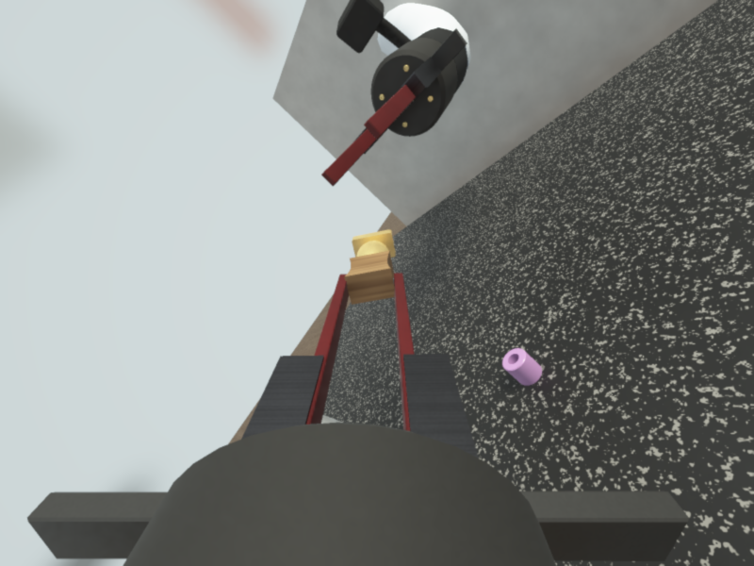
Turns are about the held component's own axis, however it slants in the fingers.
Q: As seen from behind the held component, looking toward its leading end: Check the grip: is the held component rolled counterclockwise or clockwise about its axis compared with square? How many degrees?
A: Counterclockwise, 10°
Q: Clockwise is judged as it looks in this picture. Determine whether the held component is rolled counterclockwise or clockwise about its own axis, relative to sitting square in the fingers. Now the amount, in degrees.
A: Counterclockwise, 10°
